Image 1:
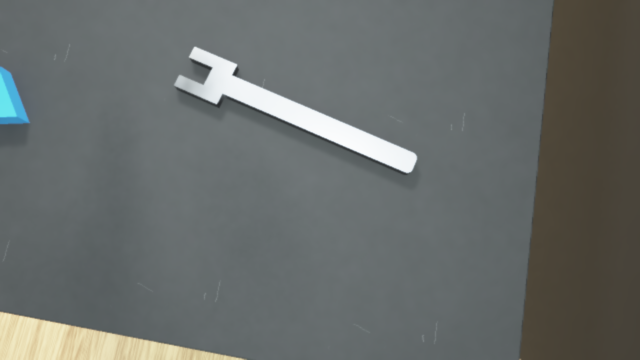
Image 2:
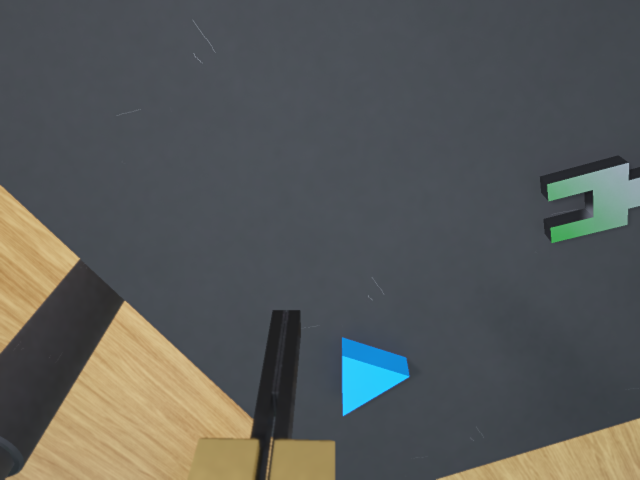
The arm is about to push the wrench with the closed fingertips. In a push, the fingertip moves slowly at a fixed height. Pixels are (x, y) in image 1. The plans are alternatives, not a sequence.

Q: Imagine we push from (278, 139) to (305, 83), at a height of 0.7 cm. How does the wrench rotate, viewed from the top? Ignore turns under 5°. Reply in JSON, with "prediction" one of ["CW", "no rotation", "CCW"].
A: {"prediction": "CCW"}

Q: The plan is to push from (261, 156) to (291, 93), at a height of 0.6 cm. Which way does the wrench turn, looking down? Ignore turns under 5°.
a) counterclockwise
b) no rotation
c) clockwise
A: c

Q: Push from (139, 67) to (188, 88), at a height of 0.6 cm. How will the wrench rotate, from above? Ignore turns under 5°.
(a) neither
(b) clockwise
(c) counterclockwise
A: a

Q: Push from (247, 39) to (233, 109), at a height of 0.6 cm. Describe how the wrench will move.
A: It slides, and turns counterclockwise by about 15° (seen from above).

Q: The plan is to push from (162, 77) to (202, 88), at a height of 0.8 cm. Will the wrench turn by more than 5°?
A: No.
